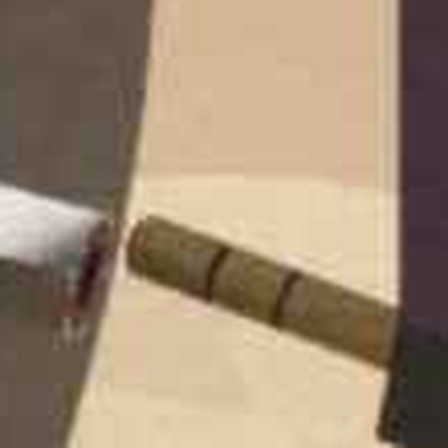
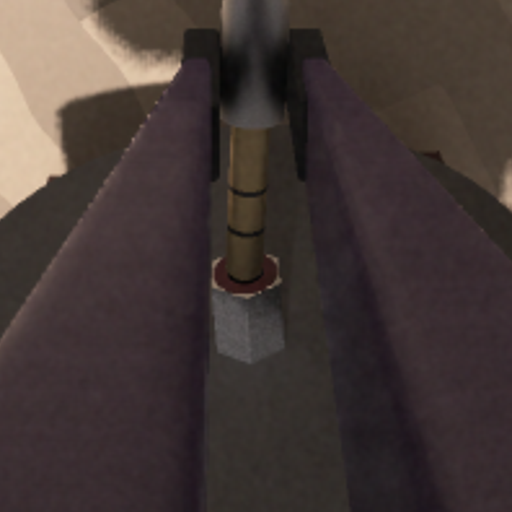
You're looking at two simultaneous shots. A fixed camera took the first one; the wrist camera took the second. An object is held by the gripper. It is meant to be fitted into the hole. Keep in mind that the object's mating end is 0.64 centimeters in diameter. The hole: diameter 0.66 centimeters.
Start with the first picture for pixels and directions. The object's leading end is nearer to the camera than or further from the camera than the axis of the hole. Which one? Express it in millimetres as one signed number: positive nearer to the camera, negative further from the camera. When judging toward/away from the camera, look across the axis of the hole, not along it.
2.7

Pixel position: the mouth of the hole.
(88, 275)

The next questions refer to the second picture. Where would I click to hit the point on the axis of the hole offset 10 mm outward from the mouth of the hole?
(241, 224)

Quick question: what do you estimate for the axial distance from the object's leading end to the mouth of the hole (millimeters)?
4.0

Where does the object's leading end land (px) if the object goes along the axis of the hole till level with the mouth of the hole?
(245, 291)

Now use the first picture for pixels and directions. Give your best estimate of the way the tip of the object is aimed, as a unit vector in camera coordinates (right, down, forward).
[-0.88, -0.37, 0.29]

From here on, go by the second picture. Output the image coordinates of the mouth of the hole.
(245, 272)

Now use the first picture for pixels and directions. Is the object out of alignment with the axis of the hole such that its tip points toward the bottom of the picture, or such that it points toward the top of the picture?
Up

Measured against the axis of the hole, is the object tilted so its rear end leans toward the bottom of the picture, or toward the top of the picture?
Down

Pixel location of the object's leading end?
(133, 241)

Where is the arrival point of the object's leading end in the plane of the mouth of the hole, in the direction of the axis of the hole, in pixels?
(95, 230)

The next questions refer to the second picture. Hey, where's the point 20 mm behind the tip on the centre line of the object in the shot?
(248, 168)

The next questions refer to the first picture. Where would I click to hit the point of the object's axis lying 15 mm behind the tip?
(272, 294)

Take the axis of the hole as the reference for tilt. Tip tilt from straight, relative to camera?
4.1° away from the camera.

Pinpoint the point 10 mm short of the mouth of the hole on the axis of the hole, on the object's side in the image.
(184, 303)

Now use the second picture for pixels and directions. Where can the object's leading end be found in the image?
(243, 272)

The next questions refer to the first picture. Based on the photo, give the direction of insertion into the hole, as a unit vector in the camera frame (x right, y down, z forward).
[-0.93, -0.30, 0.23]

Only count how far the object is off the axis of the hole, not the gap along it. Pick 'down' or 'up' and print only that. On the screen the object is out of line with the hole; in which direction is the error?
up

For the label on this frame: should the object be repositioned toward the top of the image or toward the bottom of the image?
Bottom
